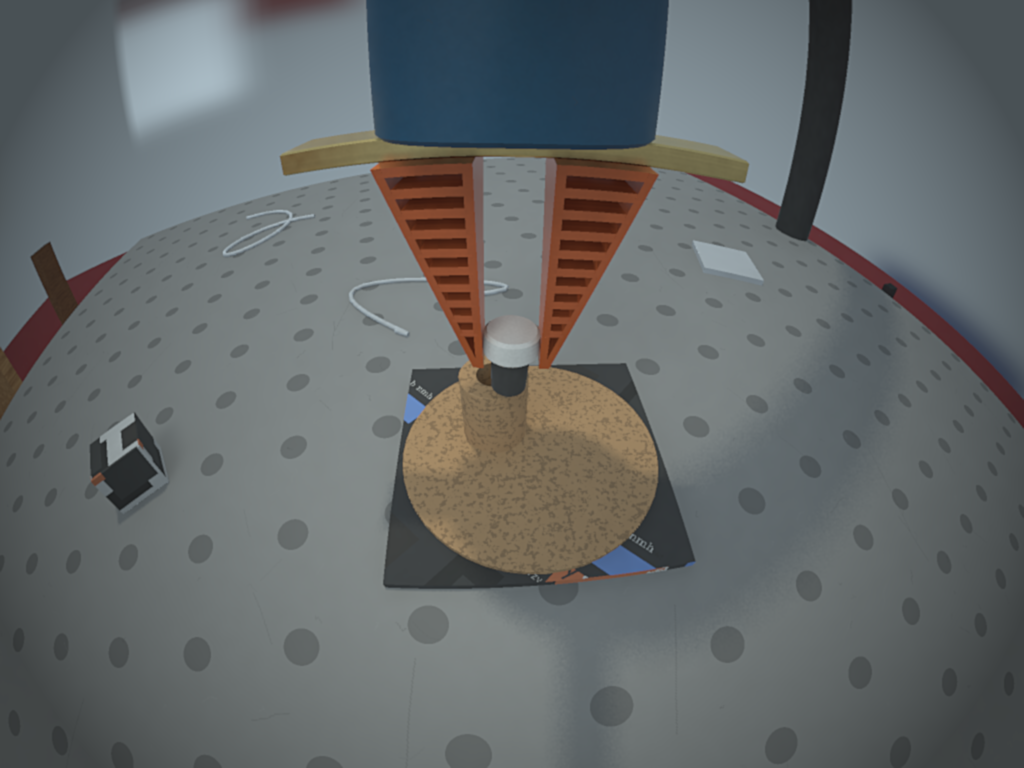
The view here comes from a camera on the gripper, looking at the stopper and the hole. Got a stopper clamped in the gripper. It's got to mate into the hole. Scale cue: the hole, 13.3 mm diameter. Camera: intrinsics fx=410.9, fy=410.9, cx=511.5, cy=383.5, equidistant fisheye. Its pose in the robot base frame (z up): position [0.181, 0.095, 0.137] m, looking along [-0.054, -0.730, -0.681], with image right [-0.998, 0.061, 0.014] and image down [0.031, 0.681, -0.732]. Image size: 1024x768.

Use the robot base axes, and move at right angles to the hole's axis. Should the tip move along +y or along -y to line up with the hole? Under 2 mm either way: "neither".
-y
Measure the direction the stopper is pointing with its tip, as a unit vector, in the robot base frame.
[0.04, 0.00, -1.00]
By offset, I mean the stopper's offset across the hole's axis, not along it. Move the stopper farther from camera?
Yes
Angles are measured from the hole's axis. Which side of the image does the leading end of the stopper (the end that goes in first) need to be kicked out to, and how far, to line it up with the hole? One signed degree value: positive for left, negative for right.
-2.4°
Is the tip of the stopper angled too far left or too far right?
Too far left
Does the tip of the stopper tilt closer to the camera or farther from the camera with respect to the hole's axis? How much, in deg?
Farther, 0.1 degrees
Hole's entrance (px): [493, 374]
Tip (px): [508, 384]
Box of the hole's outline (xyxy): [475, 362, 511, 386]
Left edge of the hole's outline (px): [475, 374]
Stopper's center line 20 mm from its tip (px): [511, 337]
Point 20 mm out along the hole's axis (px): [492, 330]
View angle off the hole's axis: 48.4 degrees
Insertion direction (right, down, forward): [-0.01, 0.73, 0.68]
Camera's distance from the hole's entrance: 15.2 cm
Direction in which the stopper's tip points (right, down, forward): [-0.06, 0.73, 0.68]
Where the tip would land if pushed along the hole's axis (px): [508, 395]
